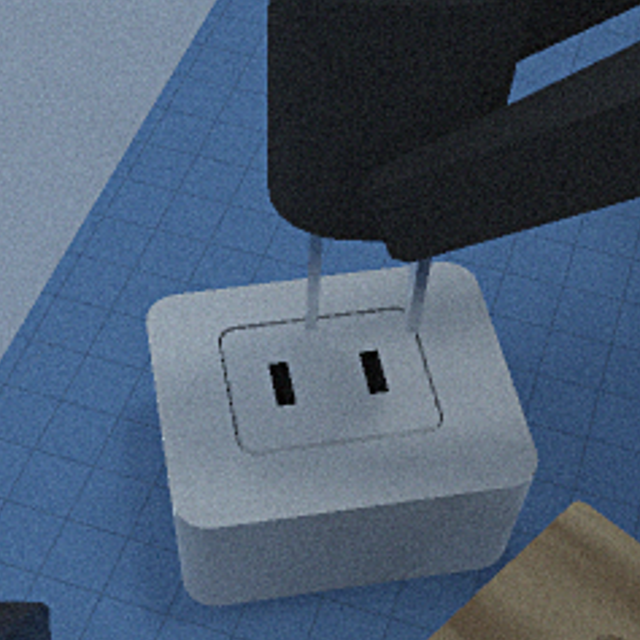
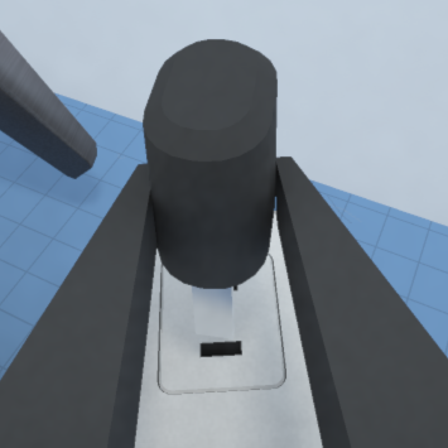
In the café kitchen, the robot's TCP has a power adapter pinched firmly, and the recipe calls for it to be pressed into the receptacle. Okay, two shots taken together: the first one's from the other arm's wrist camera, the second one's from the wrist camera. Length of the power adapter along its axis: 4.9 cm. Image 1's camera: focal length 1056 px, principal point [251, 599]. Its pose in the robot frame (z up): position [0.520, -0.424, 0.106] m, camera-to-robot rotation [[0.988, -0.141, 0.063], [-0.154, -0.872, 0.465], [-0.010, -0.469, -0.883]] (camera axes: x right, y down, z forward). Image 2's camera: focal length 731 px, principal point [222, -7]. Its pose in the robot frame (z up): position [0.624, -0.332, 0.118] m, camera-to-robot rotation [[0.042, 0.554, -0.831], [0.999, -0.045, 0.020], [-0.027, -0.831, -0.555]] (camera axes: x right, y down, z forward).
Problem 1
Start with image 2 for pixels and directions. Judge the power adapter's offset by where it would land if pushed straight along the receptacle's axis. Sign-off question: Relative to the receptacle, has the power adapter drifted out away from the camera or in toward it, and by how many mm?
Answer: In toward the camera, 3.8 mm

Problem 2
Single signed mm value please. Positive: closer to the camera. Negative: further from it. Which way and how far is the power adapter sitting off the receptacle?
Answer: 3.8

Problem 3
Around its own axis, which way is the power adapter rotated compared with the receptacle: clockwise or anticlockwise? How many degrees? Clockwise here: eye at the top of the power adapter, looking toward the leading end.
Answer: clockwise, 11.8°

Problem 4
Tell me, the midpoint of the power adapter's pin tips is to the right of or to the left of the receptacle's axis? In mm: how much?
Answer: right, 0.5 mm

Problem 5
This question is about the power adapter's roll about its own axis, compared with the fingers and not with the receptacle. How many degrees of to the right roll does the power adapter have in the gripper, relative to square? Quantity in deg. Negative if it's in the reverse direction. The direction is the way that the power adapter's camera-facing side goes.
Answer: -11.8
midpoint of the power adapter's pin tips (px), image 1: [361, 315]
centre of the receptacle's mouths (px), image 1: [328, 377]
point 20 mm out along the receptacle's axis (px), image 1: [337, 268]
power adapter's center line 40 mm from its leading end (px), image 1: [395, 16]
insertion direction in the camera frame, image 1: [0.01, 0.47, 0.88]
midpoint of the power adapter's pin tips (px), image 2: [221, 299]
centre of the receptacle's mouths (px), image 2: [219, 316]
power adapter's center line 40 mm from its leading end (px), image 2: [213, 130]
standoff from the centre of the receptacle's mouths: 10.9 mm
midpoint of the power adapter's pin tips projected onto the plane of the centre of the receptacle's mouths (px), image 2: [223, 335]
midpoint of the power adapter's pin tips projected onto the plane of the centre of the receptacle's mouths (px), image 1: [354, 371]

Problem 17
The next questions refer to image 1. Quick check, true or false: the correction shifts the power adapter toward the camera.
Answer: True
